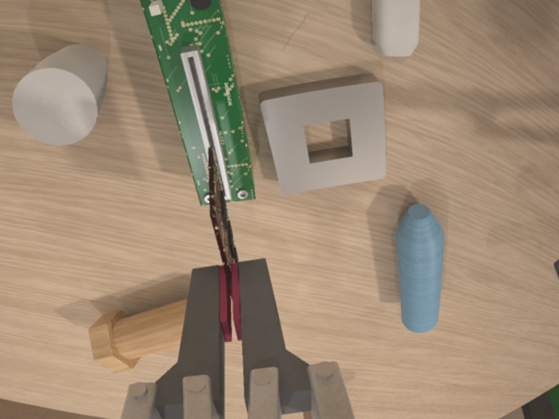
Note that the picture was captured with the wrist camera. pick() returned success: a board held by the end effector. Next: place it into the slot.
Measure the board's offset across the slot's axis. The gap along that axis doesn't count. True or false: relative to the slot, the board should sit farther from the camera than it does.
False
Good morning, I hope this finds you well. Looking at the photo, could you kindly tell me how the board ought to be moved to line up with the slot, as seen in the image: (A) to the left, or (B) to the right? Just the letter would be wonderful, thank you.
A
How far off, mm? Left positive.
-7.0 mm
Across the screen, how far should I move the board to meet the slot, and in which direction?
7.0 mm to the left
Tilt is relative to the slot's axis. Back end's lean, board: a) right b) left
a
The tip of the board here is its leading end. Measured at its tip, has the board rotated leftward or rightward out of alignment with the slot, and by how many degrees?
Leftward, 2°
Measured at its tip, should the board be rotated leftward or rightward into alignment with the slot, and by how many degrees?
Rightward, 2°
